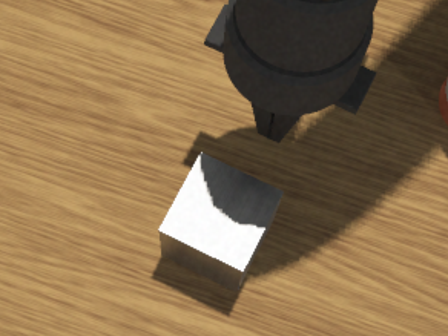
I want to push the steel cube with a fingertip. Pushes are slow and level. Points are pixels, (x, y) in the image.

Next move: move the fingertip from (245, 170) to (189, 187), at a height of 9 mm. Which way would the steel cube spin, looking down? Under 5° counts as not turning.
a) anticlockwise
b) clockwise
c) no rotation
a
